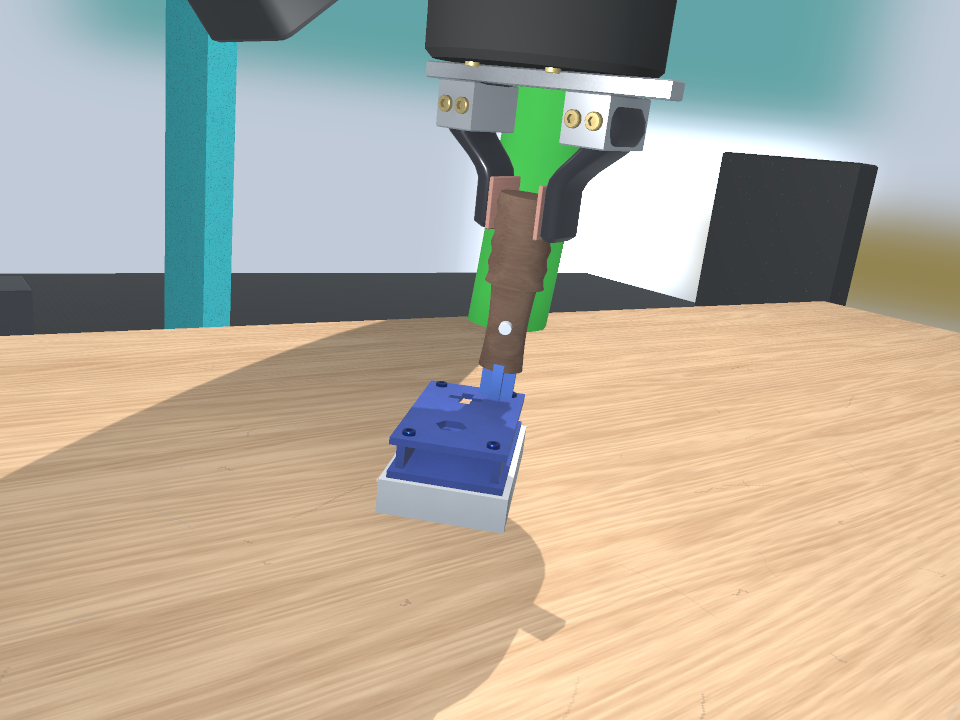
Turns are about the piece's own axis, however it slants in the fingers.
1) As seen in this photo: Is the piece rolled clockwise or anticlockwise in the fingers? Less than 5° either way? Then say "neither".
anticlockwise

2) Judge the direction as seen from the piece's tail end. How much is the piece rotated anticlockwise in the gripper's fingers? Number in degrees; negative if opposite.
31

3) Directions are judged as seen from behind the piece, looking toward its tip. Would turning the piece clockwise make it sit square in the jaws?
yes

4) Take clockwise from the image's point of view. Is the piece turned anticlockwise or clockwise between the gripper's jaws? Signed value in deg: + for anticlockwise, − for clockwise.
31
